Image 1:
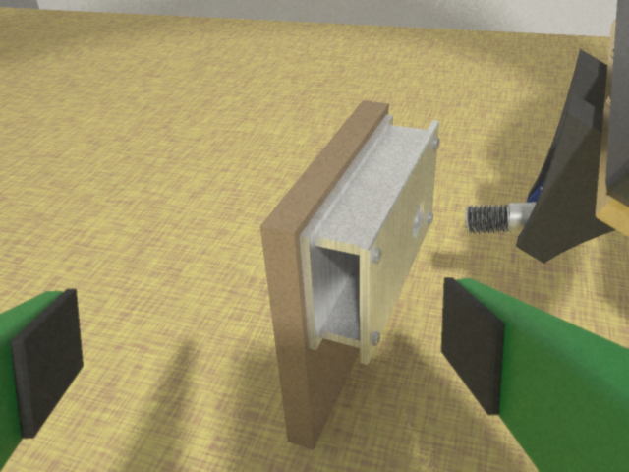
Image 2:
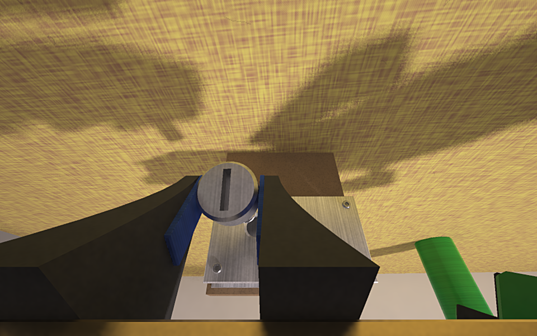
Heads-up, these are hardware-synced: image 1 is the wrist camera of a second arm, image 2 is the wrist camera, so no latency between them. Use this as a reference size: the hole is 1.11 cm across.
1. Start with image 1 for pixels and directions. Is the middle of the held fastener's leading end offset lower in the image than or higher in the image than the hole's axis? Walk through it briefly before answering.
Leading end at [467, 219], hole at [418, 218]
Gap along the axis ≈ 15.4 mm
Pushed straight in, it lands at [422, 211]
Its miss has a component of 7.4 px toward the top of the picture
Scale that way ≈ 2.97 px/mm
Offset = 7.4 / 2.97 = 2.5 mm
So: Higher

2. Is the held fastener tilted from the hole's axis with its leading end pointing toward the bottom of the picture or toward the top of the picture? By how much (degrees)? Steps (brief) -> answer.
Leading end at [467, 219]
10 mm back along its center line: [498, 218]
If it were straight, that would be at [498, 225]
The difference has a component of 6.7 px toward the top of the picture
At about 3.08 px/mm, that's 6.7 / 3.08 = 2.2 mm
Its back end leans asin(2.2 / 10) = 13° that way, so its leading end points toward the bottom of the picture
So: Down, 13°

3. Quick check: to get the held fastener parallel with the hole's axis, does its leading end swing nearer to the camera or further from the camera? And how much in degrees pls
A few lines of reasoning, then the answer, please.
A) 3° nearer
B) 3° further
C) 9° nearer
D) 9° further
If it were straight, the held fastener would be seen about 84° from end-on
It's seen about 81° from end-on
Its back end leans 84 - 81 = 3° nearer to the camera, so its leading end points further from the camera
So: A

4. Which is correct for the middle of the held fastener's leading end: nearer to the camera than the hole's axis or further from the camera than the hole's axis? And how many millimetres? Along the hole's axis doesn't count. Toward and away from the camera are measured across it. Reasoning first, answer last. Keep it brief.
Image 1: leading end at [467, 219], hole at [418, 218]
Image 2: leading end at [245, 212], hole at [257, 225]
Let g be the gap along the axis, d the offset away from image 1's camera, and s the offset downward in image 1
s ≈ -2.5 mm
In image 1 it looks 15.8 mm out along the axis: 0.98 g + 0.18 d = 15.8
In image 2 it looks -4.6 mm across the axis (right is positive): -0.73 d + 0.68 s = -4.6
Solving: g = 15.4 mm, d = 4.0 mm
So: Further, 4.0 mm
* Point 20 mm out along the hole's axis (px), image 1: [479, 229]
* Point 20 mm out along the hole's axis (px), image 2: [255, 207]
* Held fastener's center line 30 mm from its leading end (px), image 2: [226, 190]
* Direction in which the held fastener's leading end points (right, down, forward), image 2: [0.09, 0.41, 0.91]
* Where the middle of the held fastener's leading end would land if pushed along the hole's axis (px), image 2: [248, 225]

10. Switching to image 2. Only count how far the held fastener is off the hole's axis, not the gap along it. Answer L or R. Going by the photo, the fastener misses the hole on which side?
L
